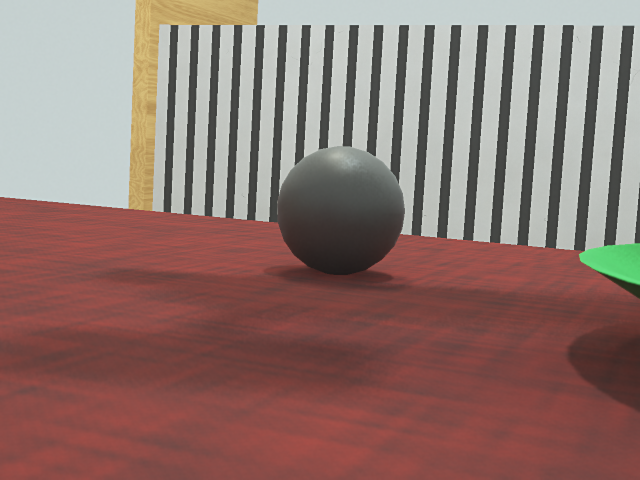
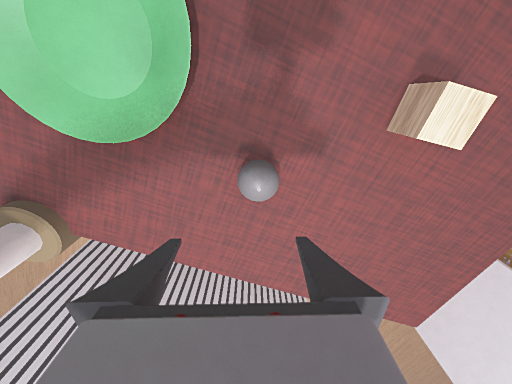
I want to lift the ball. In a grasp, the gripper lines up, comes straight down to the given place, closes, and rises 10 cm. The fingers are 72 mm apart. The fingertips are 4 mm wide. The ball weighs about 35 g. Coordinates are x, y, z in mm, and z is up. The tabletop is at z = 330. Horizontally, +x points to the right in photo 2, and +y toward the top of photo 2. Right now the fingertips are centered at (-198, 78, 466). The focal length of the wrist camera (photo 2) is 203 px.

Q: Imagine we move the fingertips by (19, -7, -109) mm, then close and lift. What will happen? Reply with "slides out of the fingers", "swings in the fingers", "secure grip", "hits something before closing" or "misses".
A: secure grip

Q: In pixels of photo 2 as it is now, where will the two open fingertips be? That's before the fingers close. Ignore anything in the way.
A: (230, 183) and (293, 182)
